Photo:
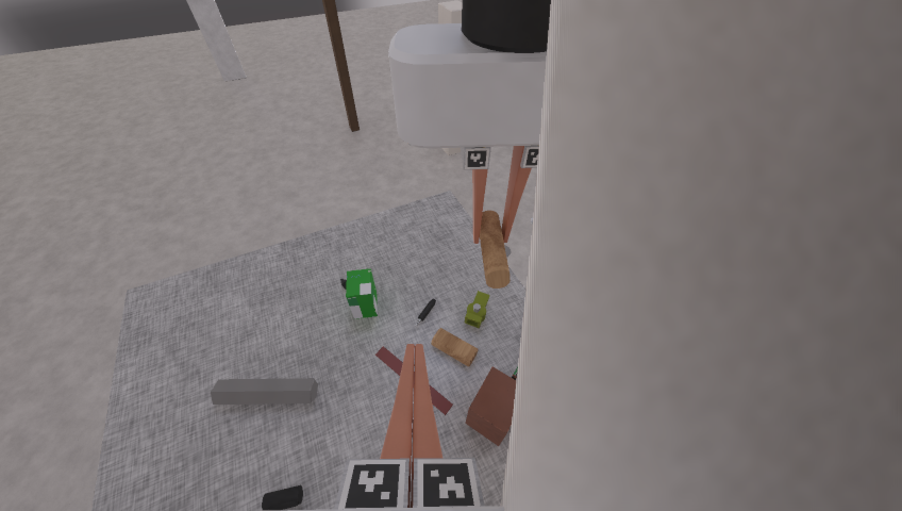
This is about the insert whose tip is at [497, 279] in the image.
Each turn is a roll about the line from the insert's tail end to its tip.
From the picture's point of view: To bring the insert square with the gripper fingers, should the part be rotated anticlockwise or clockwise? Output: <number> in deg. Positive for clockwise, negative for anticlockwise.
11

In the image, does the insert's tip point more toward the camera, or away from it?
toward
